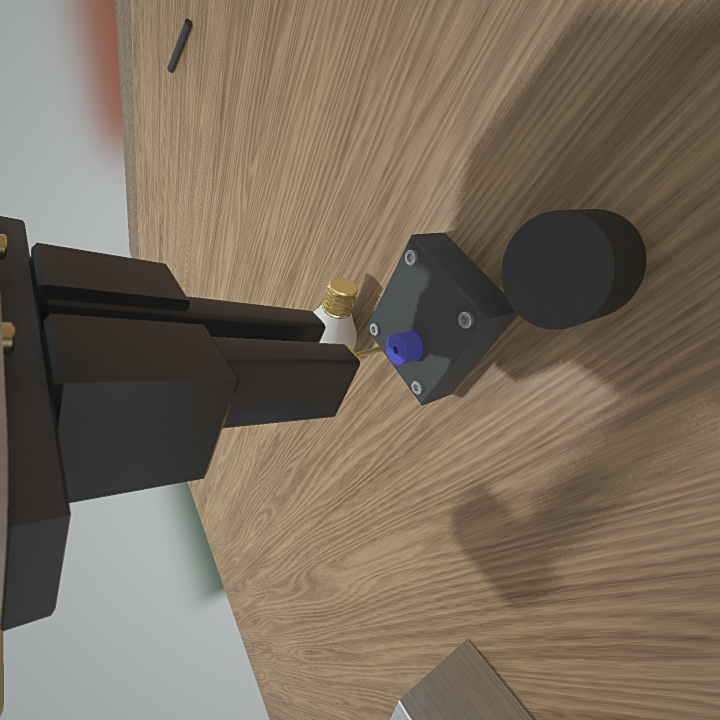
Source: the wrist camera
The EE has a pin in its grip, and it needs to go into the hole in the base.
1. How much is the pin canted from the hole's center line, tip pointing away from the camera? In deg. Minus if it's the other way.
-2

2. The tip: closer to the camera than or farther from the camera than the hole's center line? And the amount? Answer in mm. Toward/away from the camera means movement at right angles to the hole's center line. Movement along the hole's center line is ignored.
Closer, 2.5 mm

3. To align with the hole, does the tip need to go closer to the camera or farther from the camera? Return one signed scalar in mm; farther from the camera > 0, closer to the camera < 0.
2.5

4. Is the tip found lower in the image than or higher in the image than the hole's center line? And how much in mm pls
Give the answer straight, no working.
Higher, 1.8 mm

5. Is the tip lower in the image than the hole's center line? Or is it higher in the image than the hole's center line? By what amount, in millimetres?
Higher, 1.8 mm

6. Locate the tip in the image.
(388, 346)

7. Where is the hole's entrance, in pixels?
(395, 350)

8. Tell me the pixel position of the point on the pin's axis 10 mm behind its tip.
(365, 353)

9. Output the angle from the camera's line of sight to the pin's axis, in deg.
54 degrees

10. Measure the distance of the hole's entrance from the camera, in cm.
15.0 cm

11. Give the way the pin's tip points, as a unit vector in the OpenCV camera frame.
[0.82, -0.23, 0.53]

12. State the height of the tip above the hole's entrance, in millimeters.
4.7 mm

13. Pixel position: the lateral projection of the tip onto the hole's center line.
(385, 352)
